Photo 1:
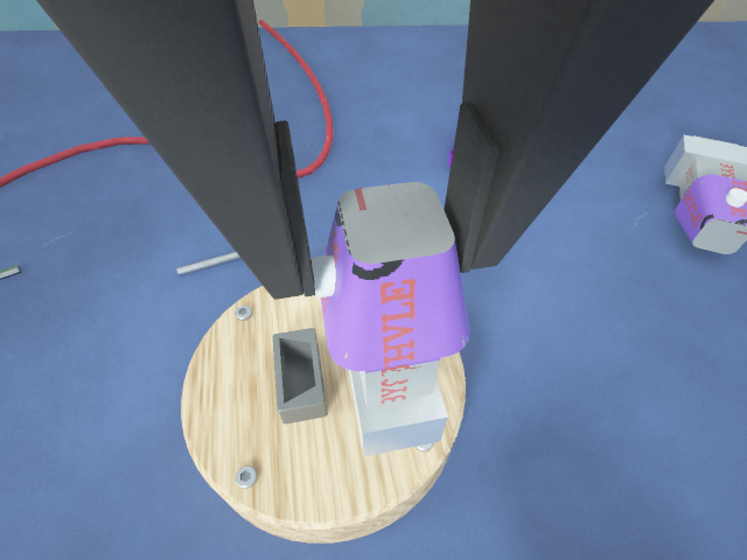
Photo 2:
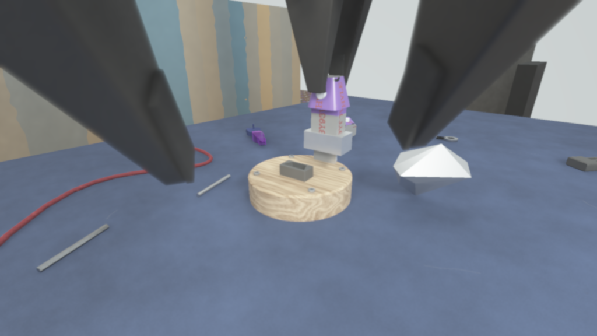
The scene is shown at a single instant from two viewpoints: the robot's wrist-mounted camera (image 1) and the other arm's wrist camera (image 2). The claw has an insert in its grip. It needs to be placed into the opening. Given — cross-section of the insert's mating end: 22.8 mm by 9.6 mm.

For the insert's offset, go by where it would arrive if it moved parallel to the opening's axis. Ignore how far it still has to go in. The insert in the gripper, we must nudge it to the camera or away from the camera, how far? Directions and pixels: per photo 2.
To the camera, 12.5 mm.

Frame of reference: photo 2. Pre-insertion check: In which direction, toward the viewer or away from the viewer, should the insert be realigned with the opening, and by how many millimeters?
Toward the viewer, 12.5 mm

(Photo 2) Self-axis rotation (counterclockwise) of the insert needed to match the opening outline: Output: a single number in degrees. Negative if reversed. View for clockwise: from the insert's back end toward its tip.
0

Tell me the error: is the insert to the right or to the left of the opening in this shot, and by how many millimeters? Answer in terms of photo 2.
To the right, 27.5 millimeters

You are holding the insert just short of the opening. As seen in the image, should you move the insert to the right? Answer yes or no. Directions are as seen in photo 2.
No
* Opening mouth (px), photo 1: (297, 366)
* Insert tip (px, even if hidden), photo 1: (386, 399)
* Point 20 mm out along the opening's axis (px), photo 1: (287, 332)
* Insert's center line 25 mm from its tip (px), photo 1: (388, 358)
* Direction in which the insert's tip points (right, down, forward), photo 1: [-0.01, 0.62, 0.78]
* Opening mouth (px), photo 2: (296, 165)
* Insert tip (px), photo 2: (327, 160)
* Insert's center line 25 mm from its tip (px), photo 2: (327, 133)
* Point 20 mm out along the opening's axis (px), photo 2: (296, 143)
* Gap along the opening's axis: 0.1 mm
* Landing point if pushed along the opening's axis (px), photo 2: (327, 160)
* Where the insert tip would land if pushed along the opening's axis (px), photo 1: (386, 400)

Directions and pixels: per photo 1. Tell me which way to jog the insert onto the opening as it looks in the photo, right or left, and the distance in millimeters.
Left, 25.7 millimeters

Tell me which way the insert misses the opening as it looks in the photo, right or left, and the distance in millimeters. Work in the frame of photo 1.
Right, 25.7 millimeters
